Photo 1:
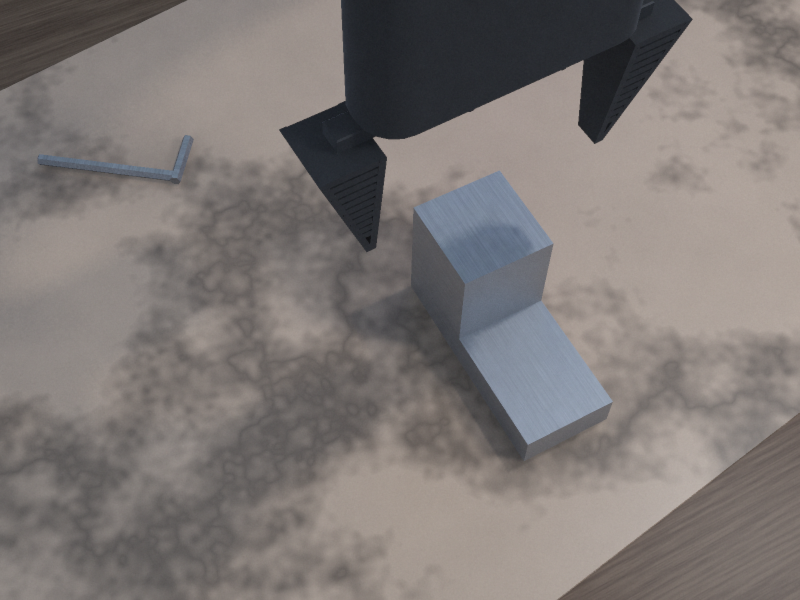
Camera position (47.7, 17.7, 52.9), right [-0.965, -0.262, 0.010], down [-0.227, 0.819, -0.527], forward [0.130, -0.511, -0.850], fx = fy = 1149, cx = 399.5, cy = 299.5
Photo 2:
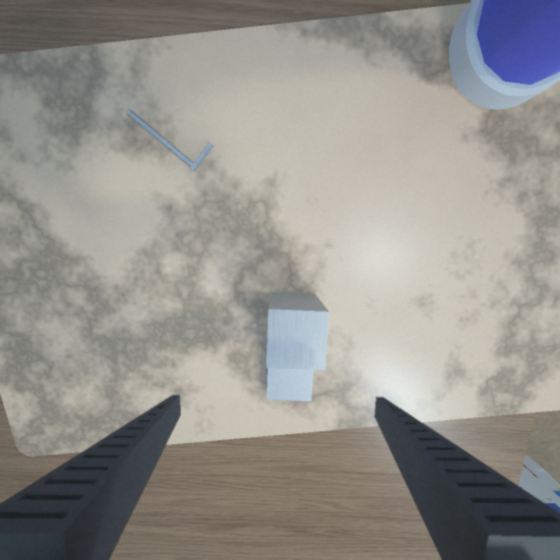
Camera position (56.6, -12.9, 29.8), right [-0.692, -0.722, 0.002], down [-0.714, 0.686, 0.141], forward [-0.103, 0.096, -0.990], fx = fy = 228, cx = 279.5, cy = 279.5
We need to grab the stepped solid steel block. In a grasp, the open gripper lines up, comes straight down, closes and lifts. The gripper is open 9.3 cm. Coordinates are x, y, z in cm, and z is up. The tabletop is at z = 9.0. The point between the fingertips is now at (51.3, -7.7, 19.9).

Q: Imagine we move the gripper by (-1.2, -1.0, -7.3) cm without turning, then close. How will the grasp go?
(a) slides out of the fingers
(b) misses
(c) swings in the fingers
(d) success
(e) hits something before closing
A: d

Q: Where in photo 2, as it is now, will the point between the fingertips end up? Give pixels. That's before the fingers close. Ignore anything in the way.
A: (298, 343)

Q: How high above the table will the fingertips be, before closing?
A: 3.6 cm
